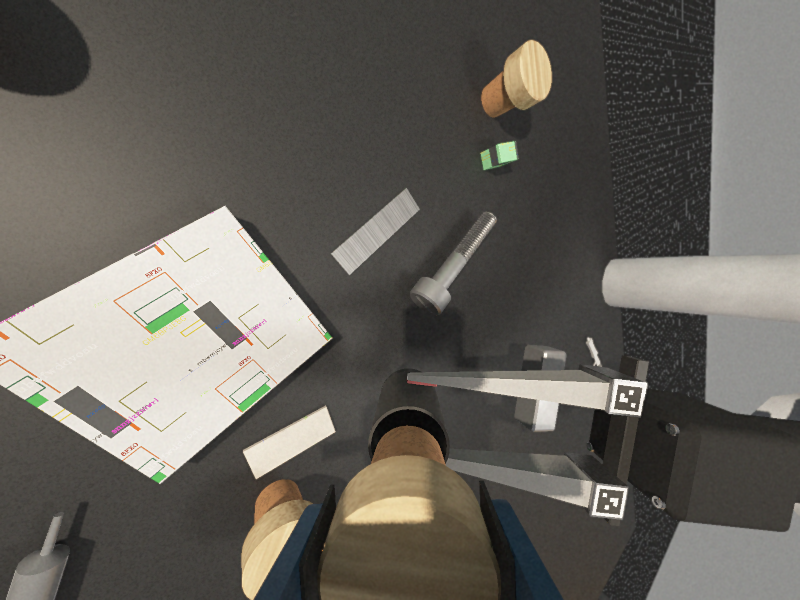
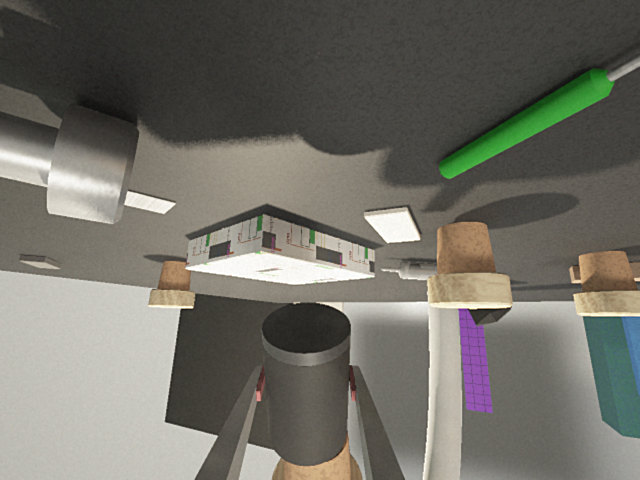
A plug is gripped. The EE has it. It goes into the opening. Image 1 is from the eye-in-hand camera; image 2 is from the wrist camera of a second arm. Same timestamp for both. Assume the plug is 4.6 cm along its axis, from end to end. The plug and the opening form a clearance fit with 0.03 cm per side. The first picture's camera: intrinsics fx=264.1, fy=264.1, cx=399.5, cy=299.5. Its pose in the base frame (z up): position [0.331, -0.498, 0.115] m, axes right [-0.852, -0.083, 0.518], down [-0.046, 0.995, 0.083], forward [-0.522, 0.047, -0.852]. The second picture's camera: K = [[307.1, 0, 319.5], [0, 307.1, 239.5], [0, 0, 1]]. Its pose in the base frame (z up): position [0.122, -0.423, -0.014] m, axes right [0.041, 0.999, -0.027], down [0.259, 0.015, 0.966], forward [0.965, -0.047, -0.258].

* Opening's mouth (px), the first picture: [408, 446]
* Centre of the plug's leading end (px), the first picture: [408, 458]
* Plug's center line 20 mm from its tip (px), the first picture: [408, 499]
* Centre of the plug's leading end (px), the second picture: [316, 432]
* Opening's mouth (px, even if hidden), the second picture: [308, 427]
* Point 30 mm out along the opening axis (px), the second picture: [308, 477]
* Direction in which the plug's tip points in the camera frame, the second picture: [-0.01, -0.95, -0.31]
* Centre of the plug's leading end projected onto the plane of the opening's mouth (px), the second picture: [316, 427]
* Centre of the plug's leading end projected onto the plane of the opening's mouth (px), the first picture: [408, 454]
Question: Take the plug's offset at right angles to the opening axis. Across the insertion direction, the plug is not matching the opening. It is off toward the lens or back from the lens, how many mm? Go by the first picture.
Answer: Back from the lens, 4 mm.
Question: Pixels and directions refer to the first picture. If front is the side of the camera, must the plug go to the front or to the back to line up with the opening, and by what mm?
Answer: To the front, 4 mm.
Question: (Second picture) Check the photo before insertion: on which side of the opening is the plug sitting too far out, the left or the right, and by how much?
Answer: The right, 4 mm
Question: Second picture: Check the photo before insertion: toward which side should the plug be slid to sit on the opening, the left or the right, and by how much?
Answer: The left, 4 mm
